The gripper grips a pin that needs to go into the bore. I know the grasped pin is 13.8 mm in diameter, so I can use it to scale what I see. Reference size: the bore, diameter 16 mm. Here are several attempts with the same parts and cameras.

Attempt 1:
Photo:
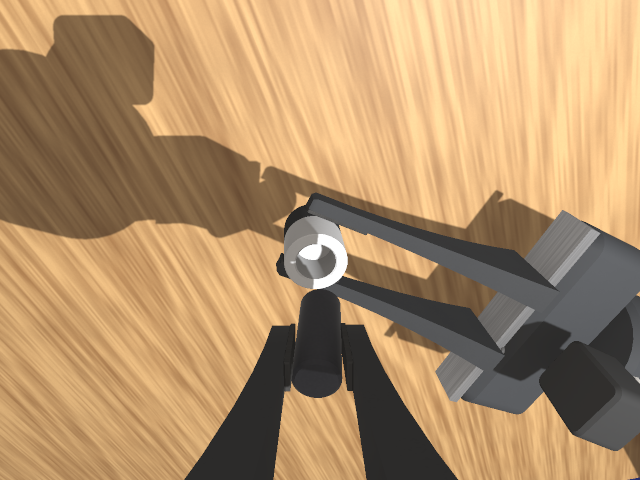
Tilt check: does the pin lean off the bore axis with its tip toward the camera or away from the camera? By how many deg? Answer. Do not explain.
away, 2°
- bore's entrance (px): [316, 262]
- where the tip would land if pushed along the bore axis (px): [315, 267]
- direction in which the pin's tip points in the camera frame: [0.03, -0.43, 0.90]
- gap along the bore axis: 24.9 mm

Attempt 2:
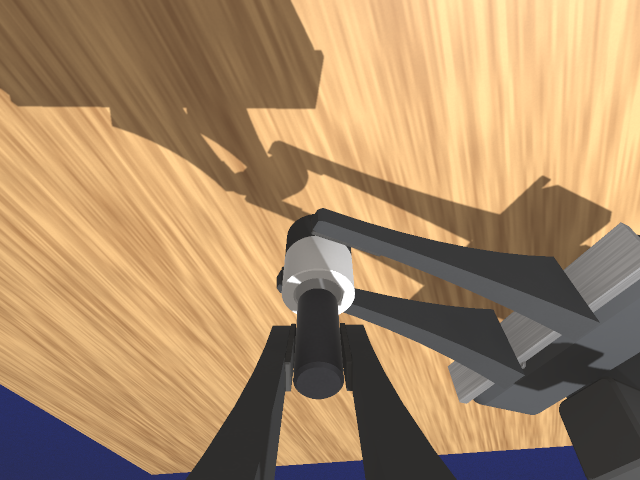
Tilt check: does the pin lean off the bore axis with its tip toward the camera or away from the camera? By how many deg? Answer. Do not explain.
away, 12°
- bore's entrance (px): [318, 295]
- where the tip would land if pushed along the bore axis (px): [317, 299]
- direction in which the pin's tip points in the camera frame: [-0.01, -0.46, 0.89]
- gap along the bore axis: 1.7 mm

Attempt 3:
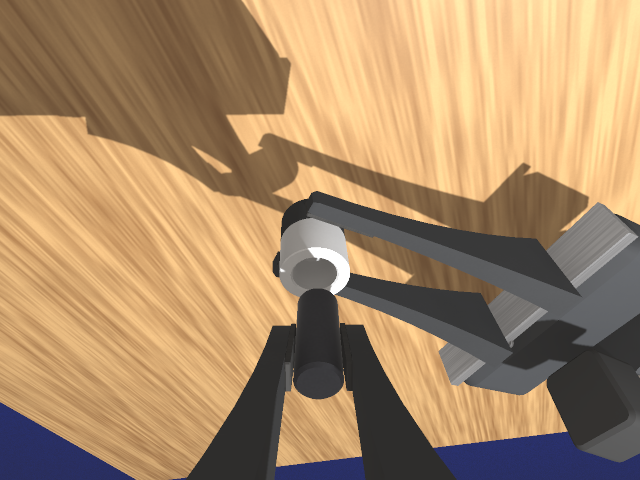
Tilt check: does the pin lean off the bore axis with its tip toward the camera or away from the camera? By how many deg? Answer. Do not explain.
away, 12°
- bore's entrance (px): [314, 275]
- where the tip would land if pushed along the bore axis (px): [316, 284]
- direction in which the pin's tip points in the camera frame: [-0.01, -0.46, 0.89]
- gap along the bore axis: 9.3 mm

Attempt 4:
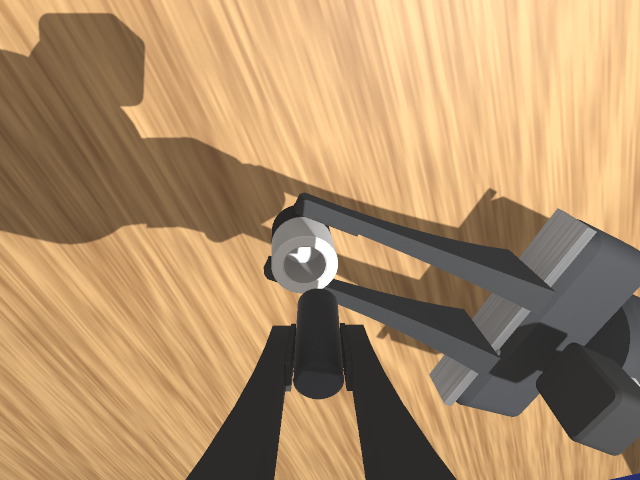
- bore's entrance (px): [305, 266]
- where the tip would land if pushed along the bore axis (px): [313, 275]
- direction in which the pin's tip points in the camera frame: [-0.01, -0.46, 0.89]
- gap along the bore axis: 18.2 mm

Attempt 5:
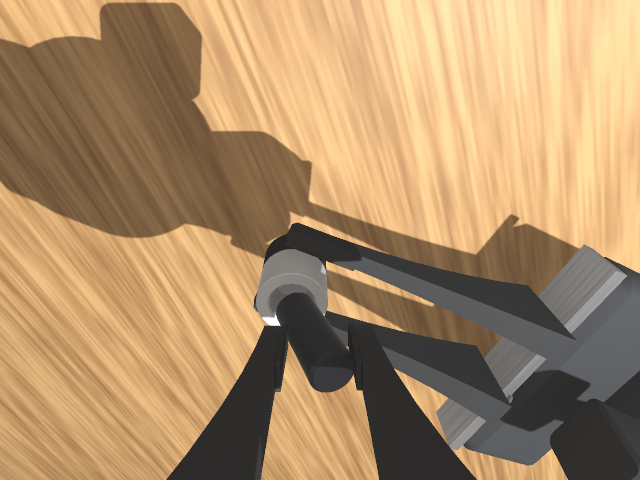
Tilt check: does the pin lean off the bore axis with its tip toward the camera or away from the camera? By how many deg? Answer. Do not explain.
away, 8°
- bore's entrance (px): [291, 304]
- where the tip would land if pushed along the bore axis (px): [295, 304]
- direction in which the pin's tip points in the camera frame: [-0.34, -0.33, 0.88]
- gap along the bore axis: 2.8 mm

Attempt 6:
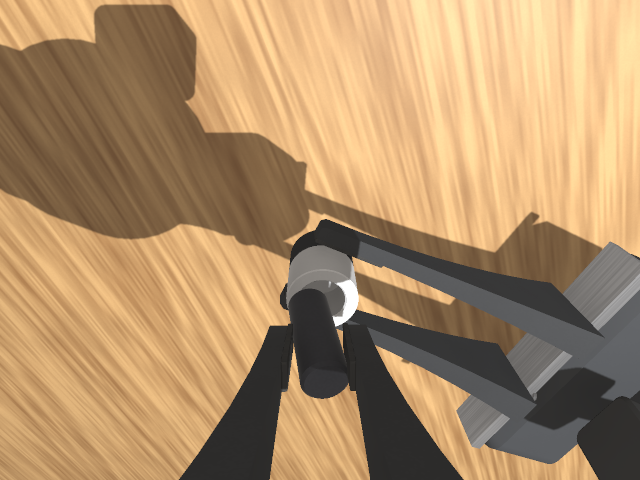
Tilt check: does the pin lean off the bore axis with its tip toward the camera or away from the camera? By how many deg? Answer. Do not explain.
0°
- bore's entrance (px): [322, 300]
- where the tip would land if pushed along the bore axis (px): [307, 300]
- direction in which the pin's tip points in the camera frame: [-0.16, -0.45, 0.88]
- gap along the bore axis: 1.8 mm

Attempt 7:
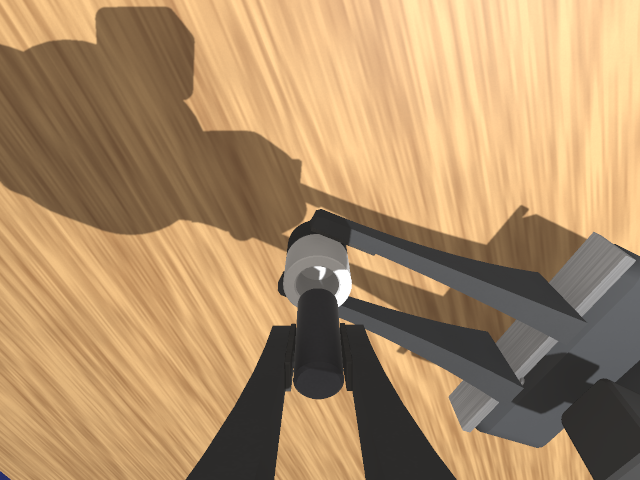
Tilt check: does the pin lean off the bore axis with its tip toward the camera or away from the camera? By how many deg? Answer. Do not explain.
0°
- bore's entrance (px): [317, 285]
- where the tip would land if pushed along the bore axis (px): [317, 285]
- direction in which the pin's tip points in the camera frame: [-0.01, -0.46, 0.89]
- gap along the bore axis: 10.8 mm

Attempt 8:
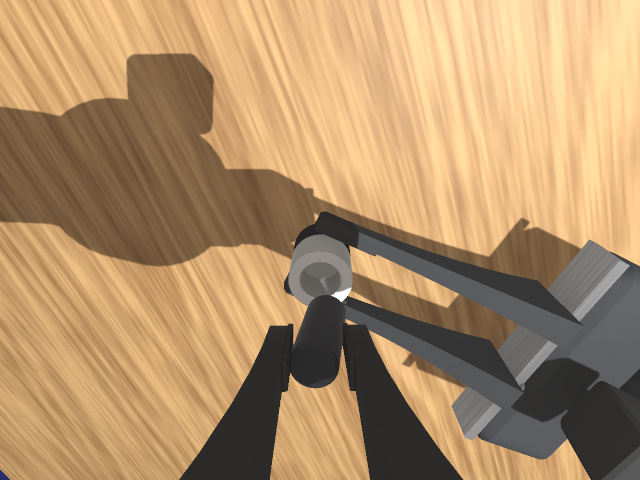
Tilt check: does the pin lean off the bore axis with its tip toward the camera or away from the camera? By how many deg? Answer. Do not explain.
away, 10°
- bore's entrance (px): [320, 281]
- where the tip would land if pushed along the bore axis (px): [327, 284]
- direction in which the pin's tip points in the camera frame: [0.12, -0.23, 0.97]
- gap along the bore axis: 20.0 mm
